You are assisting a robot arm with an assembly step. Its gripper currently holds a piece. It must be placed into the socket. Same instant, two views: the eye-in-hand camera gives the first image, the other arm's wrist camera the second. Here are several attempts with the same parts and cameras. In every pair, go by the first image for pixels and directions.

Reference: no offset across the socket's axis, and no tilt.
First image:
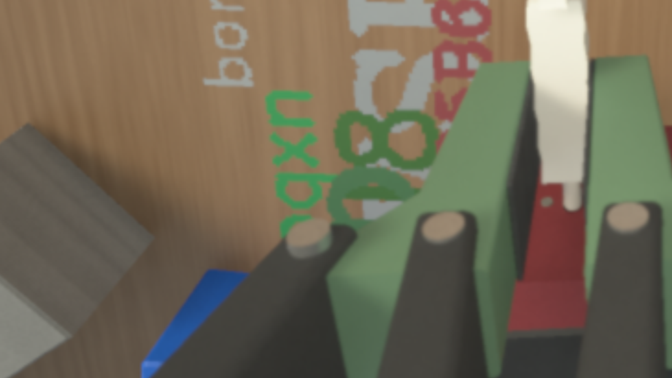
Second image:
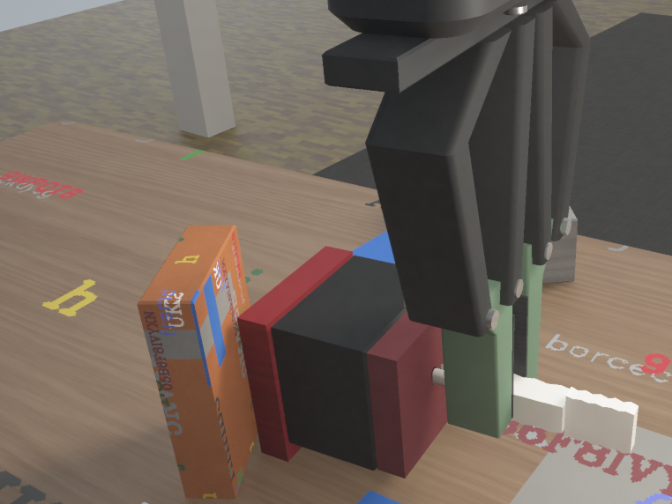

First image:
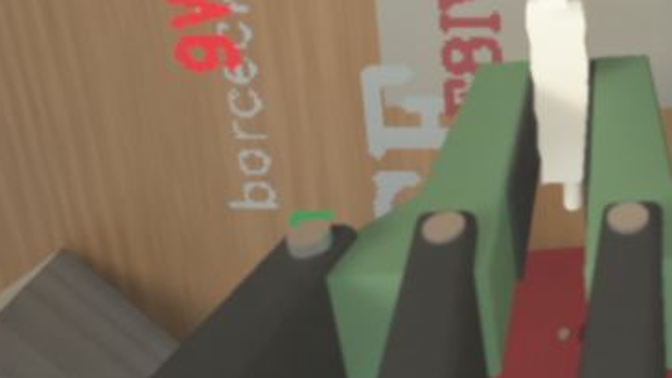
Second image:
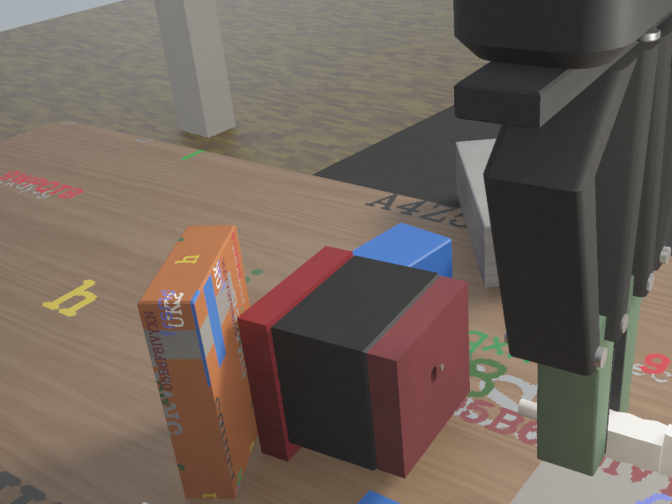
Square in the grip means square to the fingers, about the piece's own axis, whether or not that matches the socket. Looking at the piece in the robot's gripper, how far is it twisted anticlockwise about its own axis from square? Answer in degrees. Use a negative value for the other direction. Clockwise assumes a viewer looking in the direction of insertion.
0
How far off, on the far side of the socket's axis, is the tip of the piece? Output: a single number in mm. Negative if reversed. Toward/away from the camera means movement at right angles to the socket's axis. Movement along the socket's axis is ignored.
+3.1
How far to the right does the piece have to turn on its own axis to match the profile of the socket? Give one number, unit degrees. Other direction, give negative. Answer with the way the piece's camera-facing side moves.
0
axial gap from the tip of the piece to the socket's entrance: 26.3 mm

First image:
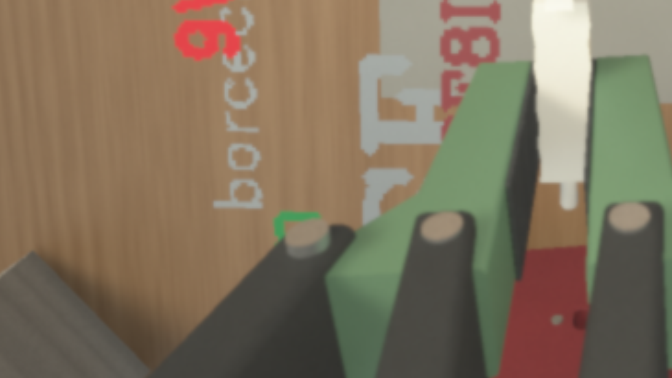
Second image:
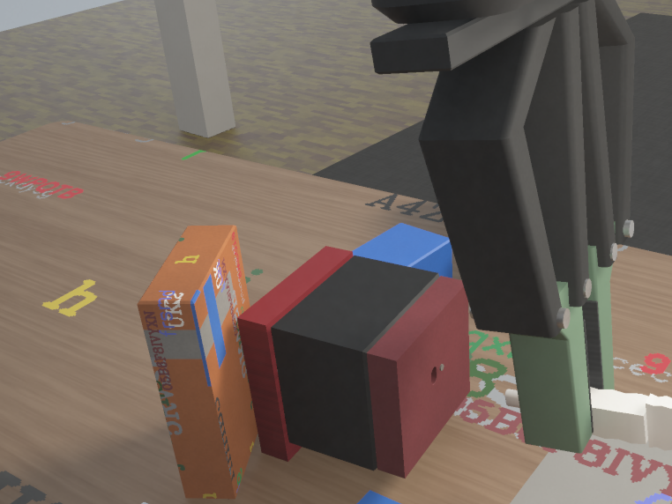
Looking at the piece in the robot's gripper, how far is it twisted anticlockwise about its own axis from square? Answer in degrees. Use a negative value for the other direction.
+2
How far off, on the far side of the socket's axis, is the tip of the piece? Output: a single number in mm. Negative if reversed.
+1.5
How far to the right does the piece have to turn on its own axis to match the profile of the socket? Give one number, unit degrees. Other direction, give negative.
0
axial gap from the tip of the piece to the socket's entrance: 22.3 mm
